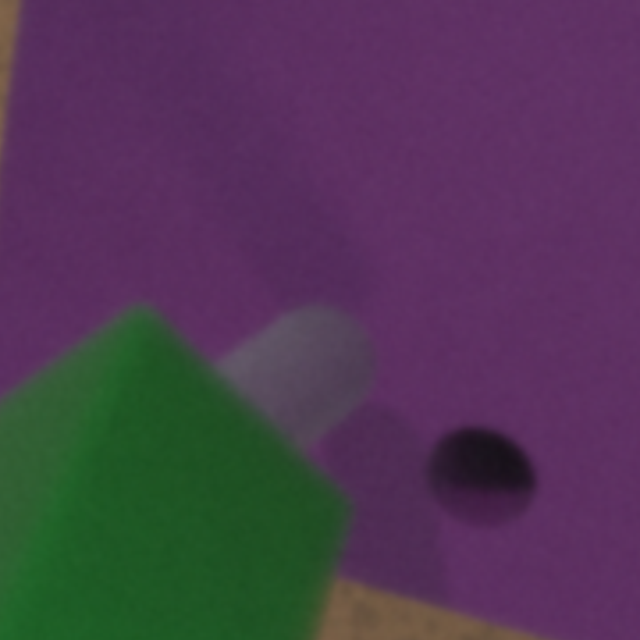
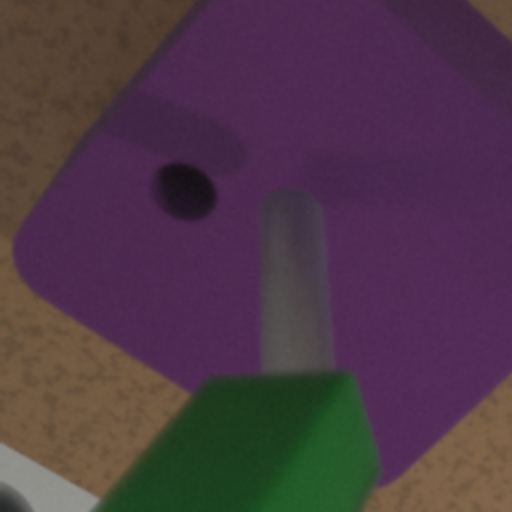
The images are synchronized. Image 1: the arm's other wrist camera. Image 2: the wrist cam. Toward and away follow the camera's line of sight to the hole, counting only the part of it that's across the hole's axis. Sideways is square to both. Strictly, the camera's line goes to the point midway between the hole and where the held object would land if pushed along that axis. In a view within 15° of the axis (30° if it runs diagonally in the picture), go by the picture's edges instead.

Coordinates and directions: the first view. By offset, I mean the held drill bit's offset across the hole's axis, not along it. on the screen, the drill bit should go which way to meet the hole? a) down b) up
a
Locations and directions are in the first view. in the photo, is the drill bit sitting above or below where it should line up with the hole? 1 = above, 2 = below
1
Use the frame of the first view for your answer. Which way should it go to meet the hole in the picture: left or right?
Right
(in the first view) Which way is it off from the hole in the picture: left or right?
Left
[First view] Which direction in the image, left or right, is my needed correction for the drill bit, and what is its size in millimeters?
Right, 5.4 mm
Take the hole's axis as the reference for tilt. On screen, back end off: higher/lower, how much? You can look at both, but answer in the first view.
Higher, 10.0°
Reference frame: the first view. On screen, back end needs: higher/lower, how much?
Lower, 10.0°
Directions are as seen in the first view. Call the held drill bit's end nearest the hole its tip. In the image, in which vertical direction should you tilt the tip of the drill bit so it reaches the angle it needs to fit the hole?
Up
